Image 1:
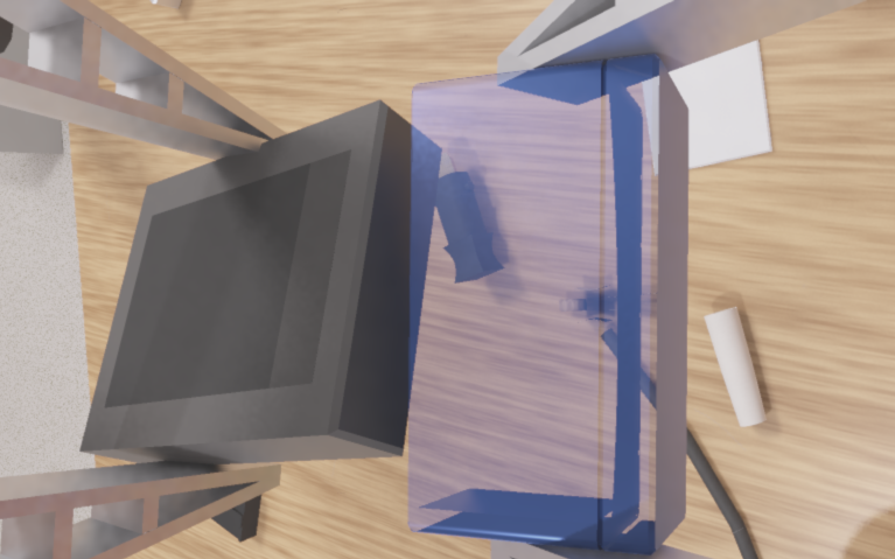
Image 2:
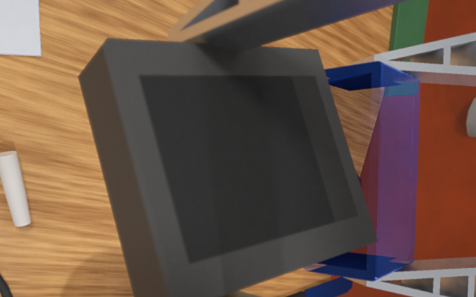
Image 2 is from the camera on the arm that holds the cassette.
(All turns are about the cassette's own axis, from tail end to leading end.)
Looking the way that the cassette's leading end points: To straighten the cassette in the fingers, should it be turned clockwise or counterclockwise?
Clockwise

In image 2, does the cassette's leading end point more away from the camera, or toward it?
Away

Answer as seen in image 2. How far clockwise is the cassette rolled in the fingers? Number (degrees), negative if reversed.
-16

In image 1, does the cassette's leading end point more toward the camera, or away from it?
Toward

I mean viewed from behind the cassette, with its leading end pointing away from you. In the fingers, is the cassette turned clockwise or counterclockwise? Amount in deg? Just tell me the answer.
16° counterclockwise
